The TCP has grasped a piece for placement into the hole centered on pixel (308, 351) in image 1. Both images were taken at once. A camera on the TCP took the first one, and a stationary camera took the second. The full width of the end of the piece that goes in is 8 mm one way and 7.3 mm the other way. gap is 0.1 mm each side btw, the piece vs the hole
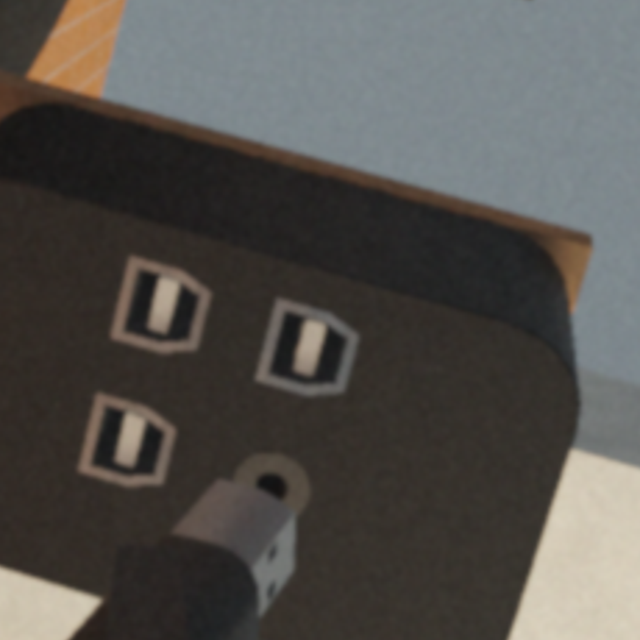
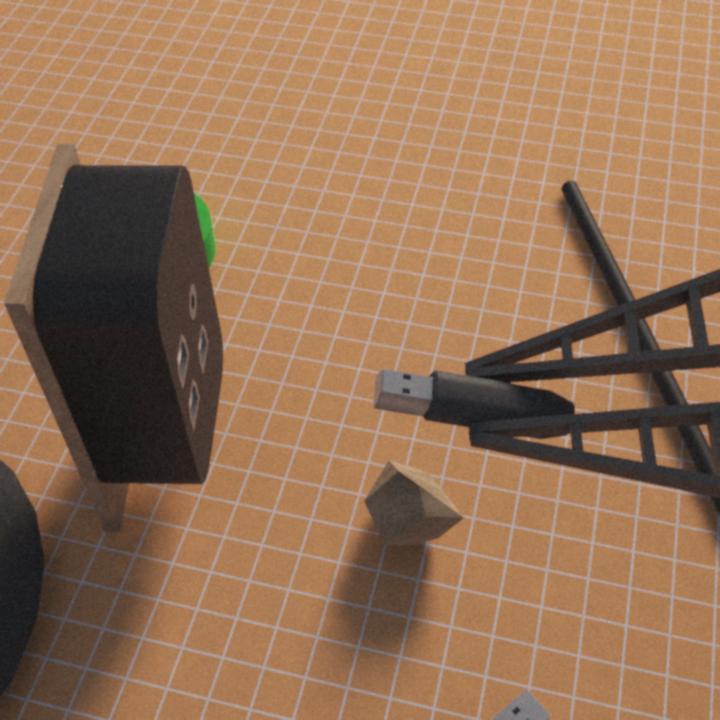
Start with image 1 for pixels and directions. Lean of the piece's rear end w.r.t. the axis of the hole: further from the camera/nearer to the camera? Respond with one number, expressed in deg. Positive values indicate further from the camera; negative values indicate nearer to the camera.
-1
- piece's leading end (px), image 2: (378, 386)
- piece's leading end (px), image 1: (256, 529)
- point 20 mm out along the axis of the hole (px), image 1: (292, 443)
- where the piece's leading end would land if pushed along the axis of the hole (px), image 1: (301, 302)
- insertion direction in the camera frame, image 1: [0.19, -0.23, 0.96]
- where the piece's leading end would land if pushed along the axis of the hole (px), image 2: (180, 384)
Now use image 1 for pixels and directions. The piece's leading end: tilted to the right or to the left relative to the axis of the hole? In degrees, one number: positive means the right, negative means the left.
15
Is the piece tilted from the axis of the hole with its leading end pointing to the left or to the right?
right
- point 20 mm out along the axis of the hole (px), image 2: (269, 360)
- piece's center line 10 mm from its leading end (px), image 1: (211, 585)
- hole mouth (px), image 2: (182, 359)
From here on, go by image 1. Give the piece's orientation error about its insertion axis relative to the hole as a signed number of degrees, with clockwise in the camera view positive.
-12°
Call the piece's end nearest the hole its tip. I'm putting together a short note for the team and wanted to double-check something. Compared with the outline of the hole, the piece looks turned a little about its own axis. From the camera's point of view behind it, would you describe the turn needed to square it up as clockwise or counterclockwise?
Clockwise
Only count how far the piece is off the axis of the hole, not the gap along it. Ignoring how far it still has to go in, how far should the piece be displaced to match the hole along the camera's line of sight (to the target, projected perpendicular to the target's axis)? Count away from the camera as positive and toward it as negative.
+6 mm
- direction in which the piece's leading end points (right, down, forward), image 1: [0.44, -0.16, 0.89]
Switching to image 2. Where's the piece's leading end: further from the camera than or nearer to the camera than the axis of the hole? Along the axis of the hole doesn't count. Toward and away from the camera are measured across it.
nearer
